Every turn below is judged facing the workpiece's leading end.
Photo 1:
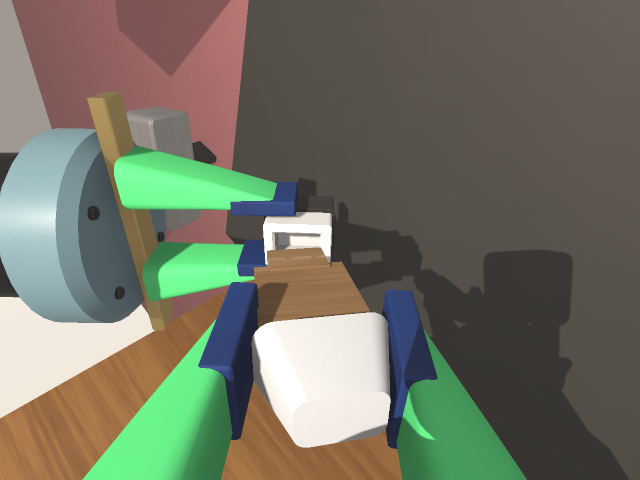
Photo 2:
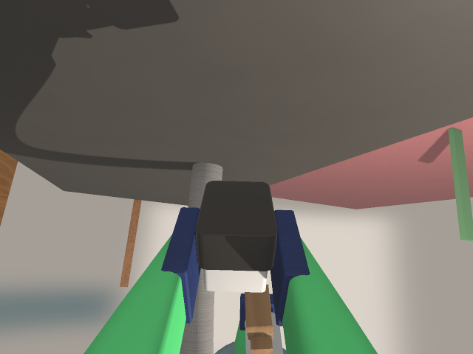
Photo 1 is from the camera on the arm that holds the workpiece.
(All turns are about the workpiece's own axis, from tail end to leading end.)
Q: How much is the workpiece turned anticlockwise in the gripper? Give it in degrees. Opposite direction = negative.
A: -0.9
